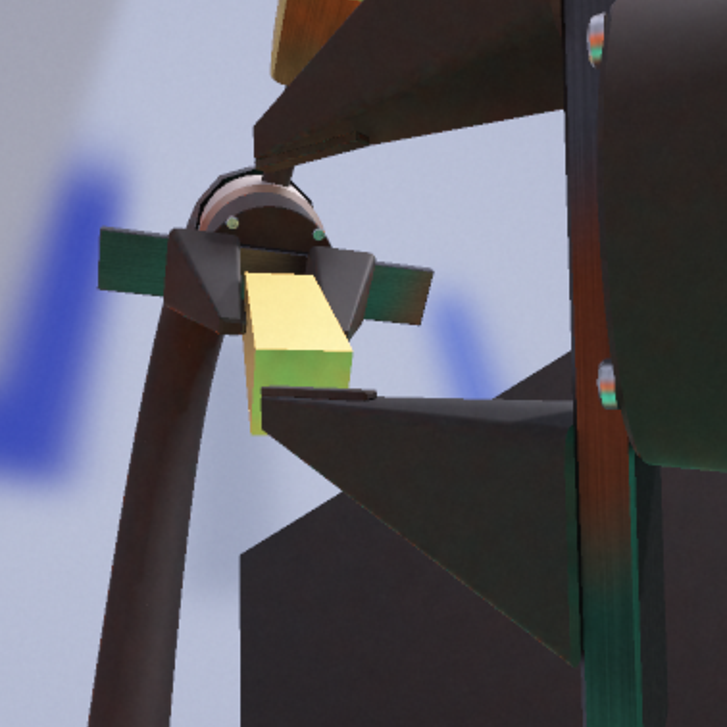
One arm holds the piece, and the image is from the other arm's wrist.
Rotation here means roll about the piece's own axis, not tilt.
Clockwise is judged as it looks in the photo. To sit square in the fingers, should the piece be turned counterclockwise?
No
